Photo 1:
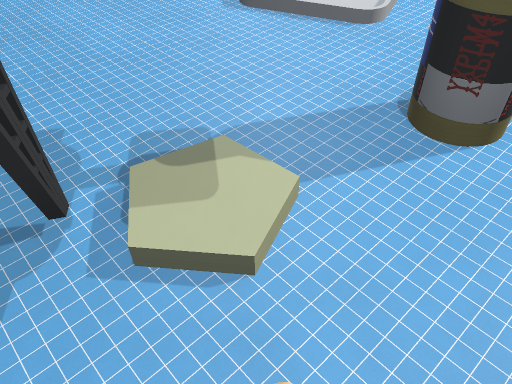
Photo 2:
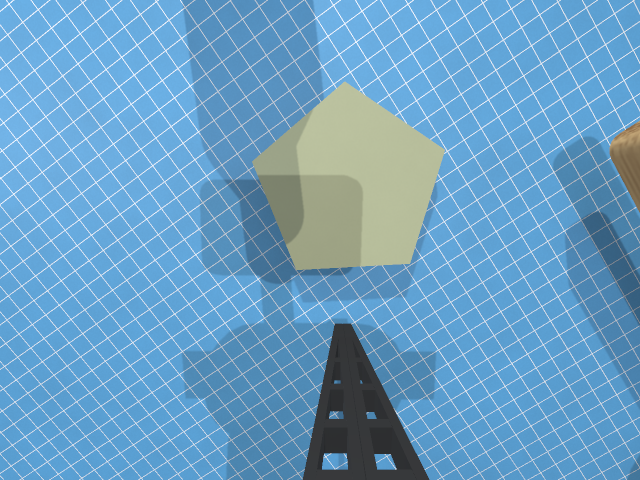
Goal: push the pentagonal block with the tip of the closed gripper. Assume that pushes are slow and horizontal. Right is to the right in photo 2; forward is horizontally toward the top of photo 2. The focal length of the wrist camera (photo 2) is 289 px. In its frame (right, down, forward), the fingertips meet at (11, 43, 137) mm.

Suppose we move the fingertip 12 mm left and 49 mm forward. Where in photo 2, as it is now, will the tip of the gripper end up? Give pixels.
(317, 227)

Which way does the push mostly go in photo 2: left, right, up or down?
up

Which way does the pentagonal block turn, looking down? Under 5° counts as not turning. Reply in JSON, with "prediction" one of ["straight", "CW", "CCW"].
{"prediction": "CW"}
